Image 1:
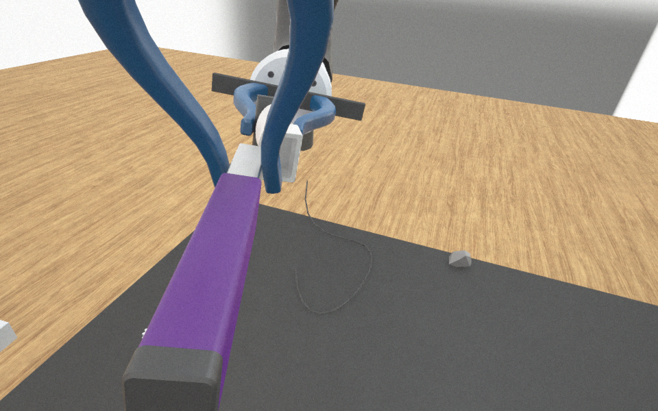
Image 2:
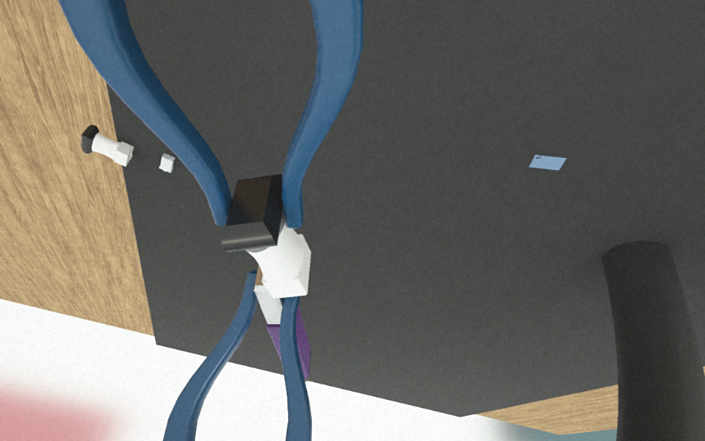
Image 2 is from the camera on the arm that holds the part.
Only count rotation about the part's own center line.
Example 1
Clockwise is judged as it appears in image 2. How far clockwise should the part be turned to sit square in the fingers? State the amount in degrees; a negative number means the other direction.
0
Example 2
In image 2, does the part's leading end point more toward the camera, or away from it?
Away
